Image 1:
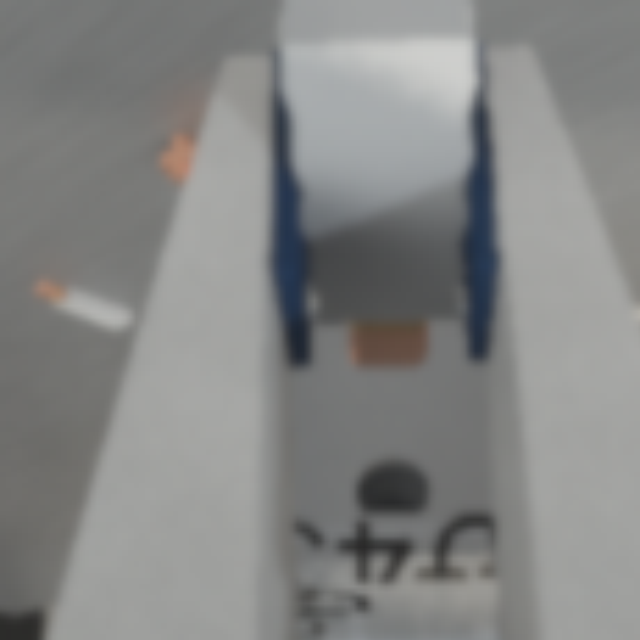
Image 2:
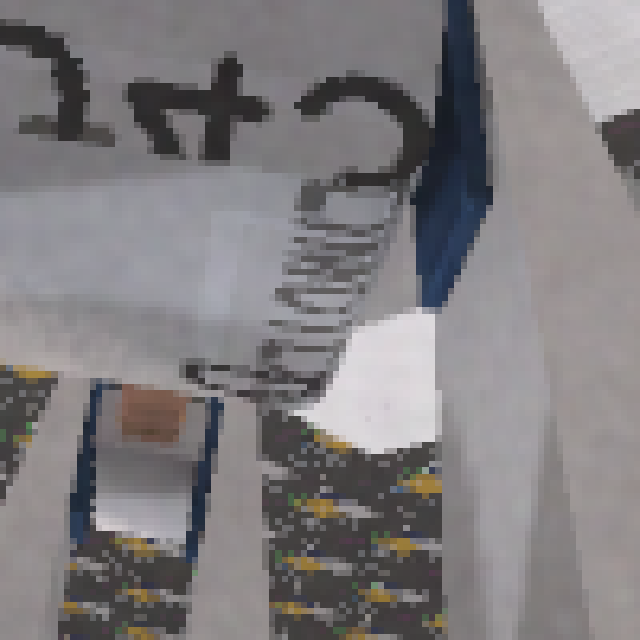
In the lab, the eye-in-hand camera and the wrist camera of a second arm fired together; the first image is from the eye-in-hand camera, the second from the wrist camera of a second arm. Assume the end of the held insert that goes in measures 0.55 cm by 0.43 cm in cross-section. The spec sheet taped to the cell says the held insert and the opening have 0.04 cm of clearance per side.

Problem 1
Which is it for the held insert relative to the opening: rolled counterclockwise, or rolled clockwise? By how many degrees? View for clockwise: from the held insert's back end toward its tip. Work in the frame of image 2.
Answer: 0 degrees
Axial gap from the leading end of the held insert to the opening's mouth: 25.7 mm
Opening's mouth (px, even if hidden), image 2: [161, 283]
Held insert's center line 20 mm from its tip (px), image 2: [148, 460]
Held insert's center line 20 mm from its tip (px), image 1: [383, 204]
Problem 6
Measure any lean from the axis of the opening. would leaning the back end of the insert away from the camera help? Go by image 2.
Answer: yes
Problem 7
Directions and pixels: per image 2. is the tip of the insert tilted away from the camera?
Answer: yes
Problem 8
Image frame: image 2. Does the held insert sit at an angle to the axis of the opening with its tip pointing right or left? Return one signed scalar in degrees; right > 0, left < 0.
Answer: 0
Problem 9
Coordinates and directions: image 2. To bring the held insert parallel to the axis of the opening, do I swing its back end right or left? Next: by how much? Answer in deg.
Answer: 0 degrees
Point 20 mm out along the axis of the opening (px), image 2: [156, 366]
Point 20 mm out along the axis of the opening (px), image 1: [389, 384]
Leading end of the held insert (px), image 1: [388, 347]
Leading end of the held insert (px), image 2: [154, 387]
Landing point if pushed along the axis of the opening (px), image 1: [393, 492]
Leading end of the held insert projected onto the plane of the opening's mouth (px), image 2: [160, 284]
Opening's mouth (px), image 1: [393, 491]
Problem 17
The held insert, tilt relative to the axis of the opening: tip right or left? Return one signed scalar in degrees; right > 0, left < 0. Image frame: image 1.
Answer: 0
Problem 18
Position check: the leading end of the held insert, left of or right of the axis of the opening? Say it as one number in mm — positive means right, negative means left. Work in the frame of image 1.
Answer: 0.0
